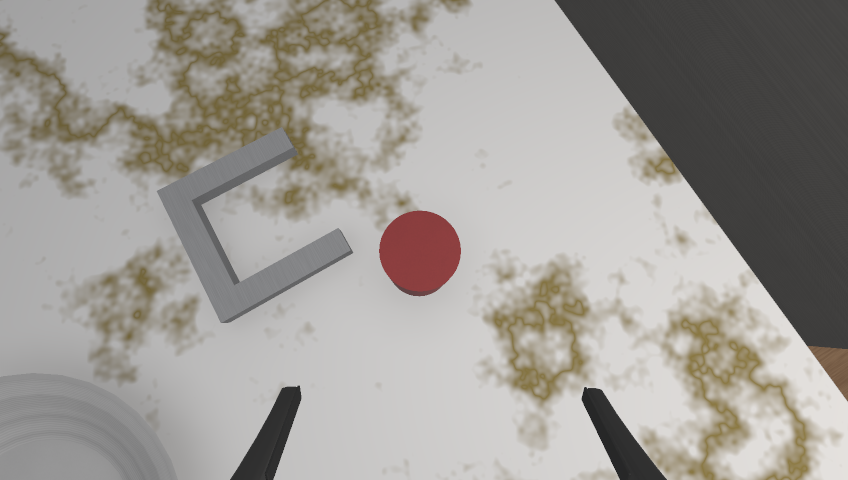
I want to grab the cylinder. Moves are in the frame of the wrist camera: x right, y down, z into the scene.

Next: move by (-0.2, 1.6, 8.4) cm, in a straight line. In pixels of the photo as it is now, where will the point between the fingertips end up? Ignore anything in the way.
(432, 361)

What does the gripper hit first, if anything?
Nothing

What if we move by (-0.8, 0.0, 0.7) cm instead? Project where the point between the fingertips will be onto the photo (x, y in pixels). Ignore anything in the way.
(418, 384)

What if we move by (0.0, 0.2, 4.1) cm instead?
(438, 361)

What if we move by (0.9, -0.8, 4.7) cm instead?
(457, 337)

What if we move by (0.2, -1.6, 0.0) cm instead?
(449, 347)

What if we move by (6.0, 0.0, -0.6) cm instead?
(622, 399)

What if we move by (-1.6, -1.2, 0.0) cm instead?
(396, 358)

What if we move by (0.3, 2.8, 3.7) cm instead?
(445, 423)

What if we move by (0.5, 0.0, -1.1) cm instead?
(459, 405)
